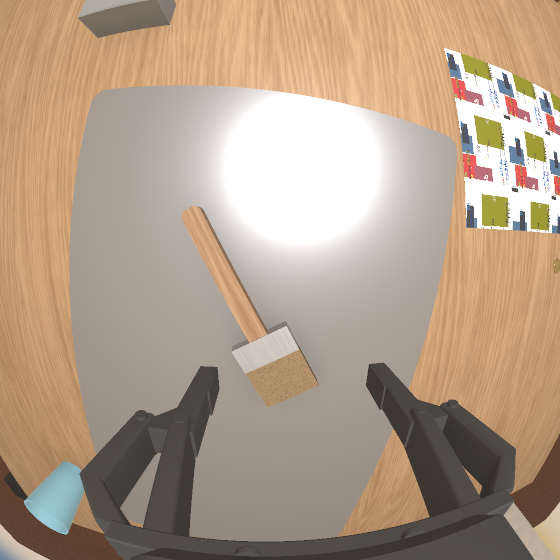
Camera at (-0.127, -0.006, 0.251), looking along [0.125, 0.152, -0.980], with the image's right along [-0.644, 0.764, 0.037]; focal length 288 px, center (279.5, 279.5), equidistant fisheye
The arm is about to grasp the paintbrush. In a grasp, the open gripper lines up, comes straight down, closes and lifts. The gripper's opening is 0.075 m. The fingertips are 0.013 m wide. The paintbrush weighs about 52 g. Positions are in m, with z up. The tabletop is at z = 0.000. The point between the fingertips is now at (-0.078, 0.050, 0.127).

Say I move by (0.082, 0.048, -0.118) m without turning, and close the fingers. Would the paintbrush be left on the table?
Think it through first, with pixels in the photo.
Open fingertips: (229, 397) and (304, 397)
Their height above the table: 0.009 m
Way in: clear.
The fingers overlap it by 0.003 m from their tips.
They meet a corner or a slope.
That's too steep for friction to hold.
Answer: Yes
